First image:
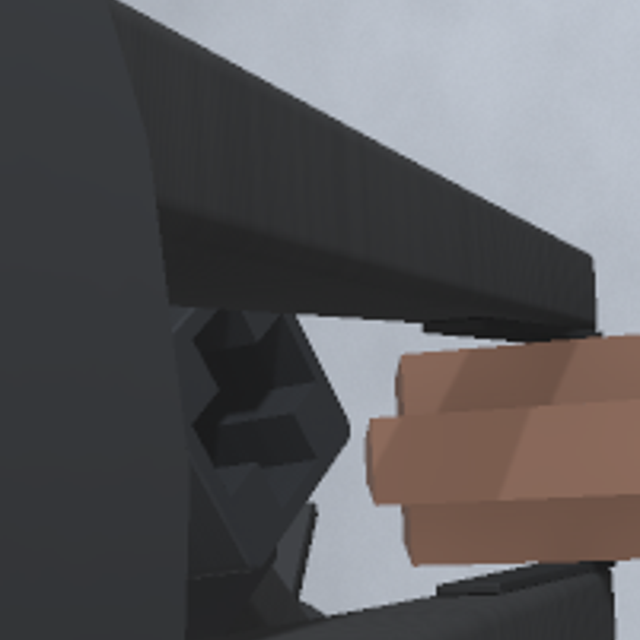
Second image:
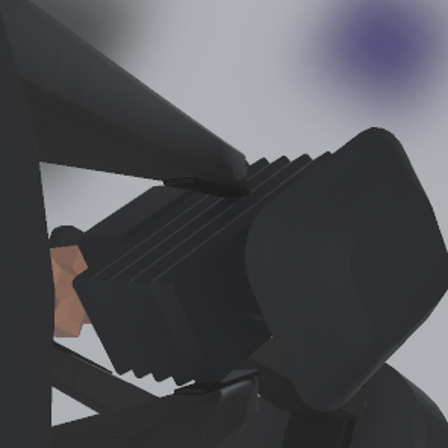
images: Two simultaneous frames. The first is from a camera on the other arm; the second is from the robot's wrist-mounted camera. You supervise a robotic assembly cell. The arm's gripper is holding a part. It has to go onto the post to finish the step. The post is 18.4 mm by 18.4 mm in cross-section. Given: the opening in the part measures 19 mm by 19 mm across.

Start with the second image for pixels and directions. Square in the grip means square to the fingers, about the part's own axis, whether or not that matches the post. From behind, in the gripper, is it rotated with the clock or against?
against
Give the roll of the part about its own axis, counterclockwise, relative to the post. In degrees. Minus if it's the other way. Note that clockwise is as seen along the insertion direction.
-33.9
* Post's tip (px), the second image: (85, 290)
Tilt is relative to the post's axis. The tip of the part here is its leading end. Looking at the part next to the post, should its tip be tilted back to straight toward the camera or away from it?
Its tip should be tilted back toward the camera.
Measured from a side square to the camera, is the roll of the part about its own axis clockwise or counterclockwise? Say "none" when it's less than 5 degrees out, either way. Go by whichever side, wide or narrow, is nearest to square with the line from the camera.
Counterclockwise
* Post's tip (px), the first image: (409, 459)
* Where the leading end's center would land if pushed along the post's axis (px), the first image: (406, 390)
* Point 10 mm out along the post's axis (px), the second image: (113, 289)
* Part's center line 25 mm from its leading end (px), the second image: (220, 262)
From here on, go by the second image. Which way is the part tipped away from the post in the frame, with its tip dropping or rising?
rising
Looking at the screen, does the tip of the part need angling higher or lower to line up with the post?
Lower
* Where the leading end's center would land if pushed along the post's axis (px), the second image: (94, 264)
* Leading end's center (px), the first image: (257, 401)
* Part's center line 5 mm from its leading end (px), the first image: (213, 409)
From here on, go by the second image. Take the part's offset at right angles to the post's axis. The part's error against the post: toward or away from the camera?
Away
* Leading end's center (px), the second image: (140, 260)
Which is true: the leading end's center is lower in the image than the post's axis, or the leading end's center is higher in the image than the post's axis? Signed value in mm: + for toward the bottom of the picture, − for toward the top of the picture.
-6
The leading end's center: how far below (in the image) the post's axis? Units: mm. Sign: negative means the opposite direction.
-6
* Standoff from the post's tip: 16 mm
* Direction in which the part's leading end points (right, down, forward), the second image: [-0.66, -0.01, 0.75]
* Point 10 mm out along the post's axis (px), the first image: (314, 465)
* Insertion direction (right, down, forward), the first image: [0.89, -0.08, -0.44]
